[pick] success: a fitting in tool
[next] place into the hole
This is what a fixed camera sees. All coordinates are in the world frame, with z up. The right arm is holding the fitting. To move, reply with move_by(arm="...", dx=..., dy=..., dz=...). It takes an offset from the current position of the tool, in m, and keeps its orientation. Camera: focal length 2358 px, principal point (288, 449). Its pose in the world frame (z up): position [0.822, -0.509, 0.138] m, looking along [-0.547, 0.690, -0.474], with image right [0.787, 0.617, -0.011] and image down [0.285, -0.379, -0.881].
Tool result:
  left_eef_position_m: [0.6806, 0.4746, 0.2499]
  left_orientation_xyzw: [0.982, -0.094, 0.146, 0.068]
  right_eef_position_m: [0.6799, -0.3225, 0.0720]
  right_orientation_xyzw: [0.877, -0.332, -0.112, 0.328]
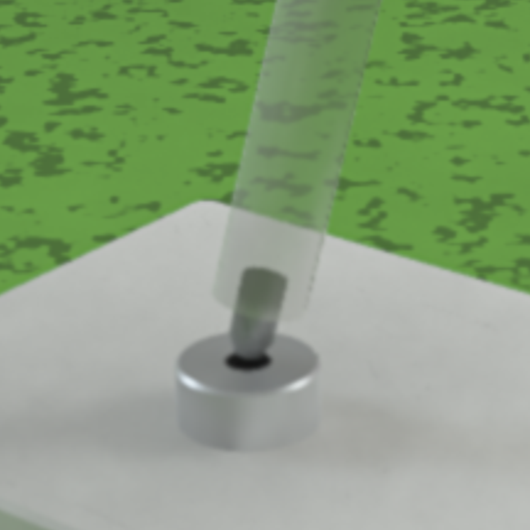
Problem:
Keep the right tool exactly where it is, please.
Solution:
move_by(arm="right", dx=0.0000, dy=0.0000, dz=0.0000)
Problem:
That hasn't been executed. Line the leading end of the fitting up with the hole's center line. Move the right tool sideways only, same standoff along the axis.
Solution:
move_by(arm="right", dx=0.0000, dy=0.0000, dz=0.0000)
